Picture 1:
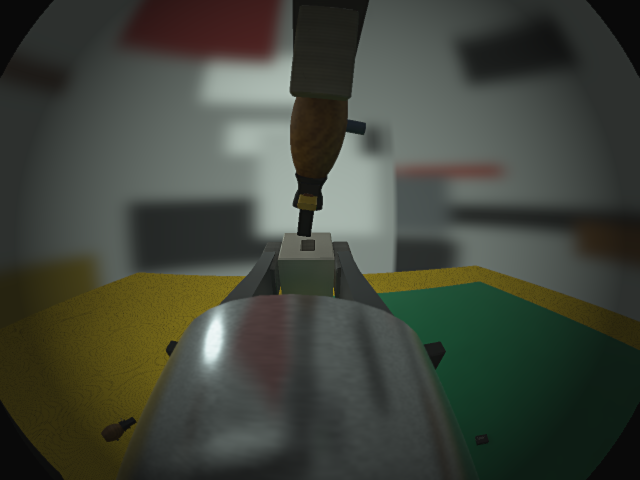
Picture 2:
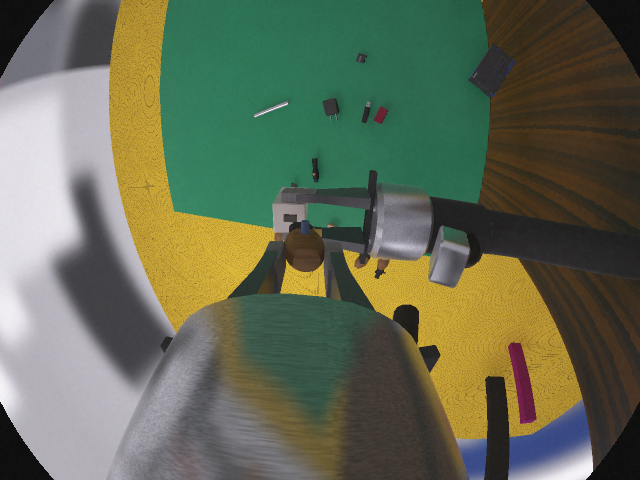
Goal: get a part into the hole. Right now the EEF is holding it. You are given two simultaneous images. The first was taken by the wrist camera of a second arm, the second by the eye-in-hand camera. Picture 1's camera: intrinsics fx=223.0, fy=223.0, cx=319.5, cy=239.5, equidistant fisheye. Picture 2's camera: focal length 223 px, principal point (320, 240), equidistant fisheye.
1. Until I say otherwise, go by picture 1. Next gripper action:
Swing the part's back end 7 deg left and 7 deg away from the camera, pivoting on its tip. Twist it 2 deg counterclockwise, as seen from its back end. Shift the part 1.5 mm right and 9.9 mm away from the camera. Then push it straight in.
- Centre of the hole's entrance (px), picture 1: (307, 245)
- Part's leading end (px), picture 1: (304, 230)
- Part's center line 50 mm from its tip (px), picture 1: (317, 132)
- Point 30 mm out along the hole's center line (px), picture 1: (306, 195)
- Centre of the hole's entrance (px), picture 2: (290, 218)
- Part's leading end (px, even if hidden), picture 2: (299, 225)
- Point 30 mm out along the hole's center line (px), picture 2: (286, 231)
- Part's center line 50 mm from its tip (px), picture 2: (303, 246)
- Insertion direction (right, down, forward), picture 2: [-0.02, -0.47, 0.88]
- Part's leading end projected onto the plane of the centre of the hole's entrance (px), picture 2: (300, 219)
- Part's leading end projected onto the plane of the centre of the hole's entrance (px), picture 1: (305, 254)
